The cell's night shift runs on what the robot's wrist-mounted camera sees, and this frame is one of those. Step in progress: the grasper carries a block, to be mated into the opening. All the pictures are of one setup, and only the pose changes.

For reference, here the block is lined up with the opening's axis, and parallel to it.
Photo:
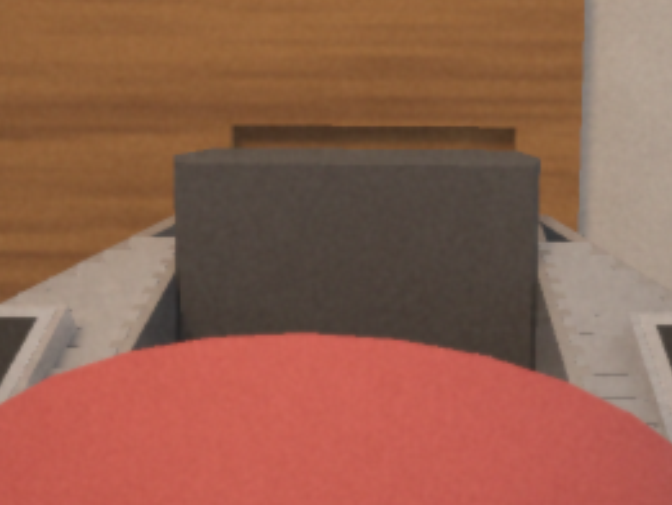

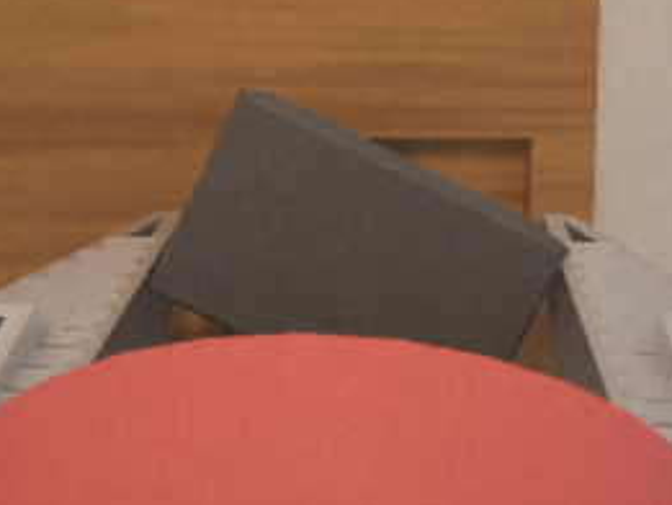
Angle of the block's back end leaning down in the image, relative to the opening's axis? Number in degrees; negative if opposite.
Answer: 0
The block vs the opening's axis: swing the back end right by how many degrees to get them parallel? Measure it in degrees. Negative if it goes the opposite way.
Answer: 9
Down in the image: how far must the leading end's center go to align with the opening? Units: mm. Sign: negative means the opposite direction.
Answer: 2
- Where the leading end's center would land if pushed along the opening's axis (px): (361, 231)
